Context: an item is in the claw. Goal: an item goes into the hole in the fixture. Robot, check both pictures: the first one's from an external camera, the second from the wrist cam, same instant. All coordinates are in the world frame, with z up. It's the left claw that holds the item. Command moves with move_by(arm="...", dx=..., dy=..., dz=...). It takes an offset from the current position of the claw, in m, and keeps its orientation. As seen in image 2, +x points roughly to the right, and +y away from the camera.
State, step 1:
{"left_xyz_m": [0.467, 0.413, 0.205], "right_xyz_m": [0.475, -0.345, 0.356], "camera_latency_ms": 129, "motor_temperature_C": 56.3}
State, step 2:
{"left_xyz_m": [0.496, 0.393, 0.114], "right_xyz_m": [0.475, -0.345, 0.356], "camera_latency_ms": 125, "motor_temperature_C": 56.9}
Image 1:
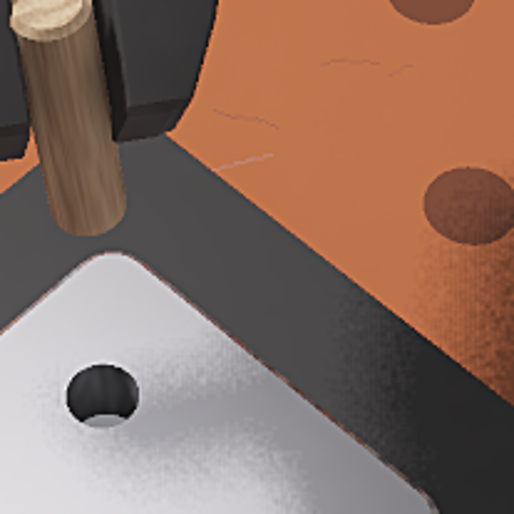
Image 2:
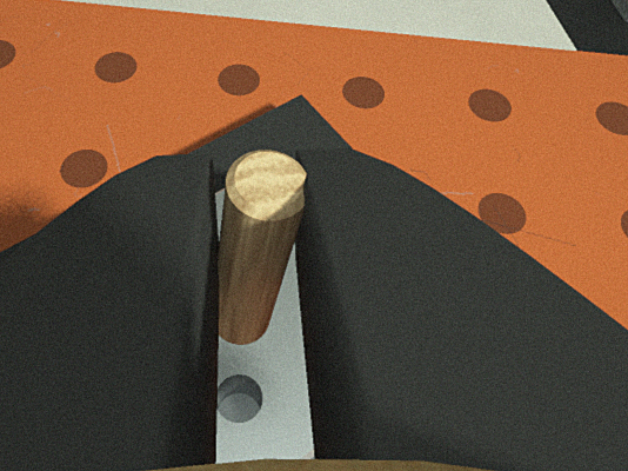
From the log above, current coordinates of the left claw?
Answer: [0.496, 0.393, 0.114]
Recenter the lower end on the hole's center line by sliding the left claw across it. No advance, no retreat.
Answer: move_by(arm="left", dx=0.000, dy=0.000, dz=0.000)
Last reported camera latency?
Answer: 125 ms
